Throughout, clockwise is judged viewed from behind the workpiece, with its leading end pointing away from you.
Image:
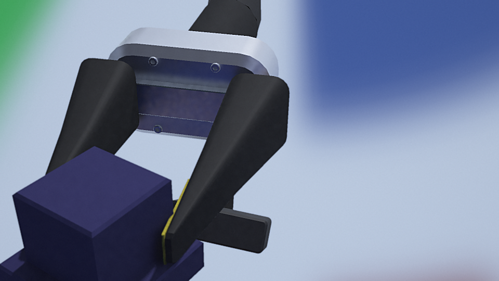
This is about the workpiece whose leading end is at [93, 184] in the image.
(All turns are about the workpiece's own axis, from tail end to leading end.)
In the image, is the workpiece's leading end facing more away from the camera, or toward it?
toward

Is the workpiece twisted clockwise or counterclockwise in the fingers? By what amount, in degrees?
23° counterclockwise
